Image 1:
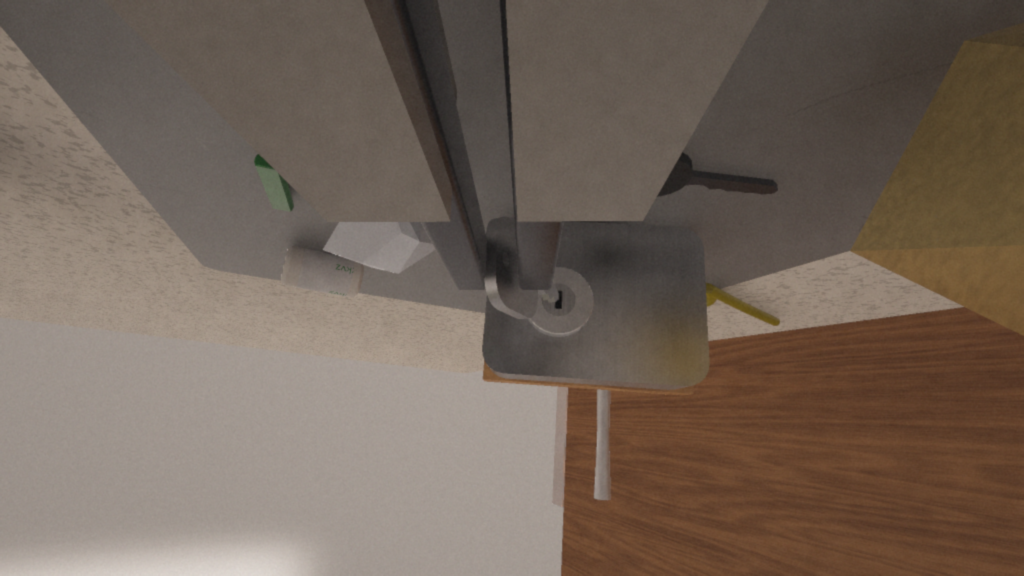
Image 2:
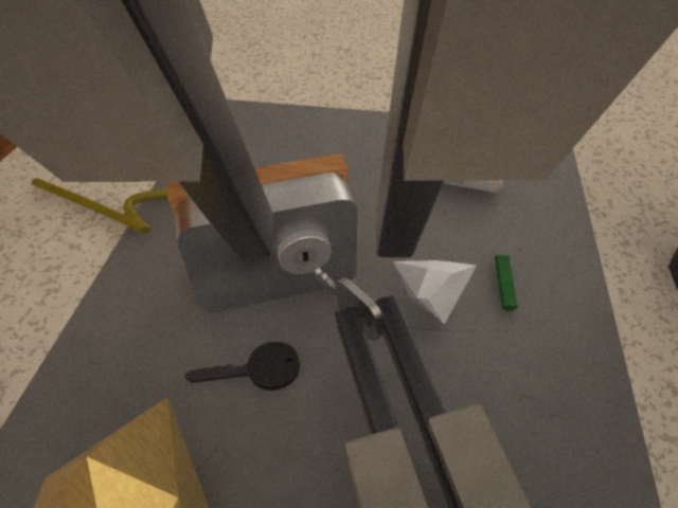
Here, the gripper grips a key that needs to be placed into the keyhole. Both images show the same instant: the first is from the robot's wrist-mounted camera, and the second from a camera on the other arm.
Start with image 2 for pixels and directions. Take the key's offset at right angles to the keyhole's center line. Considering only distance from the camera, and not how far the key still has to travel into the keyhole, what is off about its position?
It is too close to the camera
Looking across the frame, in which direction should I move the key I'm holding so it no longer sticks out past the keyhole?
To the left.
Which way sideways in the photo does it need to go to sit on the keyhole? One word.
left
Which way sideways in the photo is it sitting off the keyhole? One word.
right
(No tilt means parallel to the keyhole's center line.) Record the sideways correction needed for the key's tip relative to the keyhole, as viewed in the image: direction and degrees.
Right, 25.4°
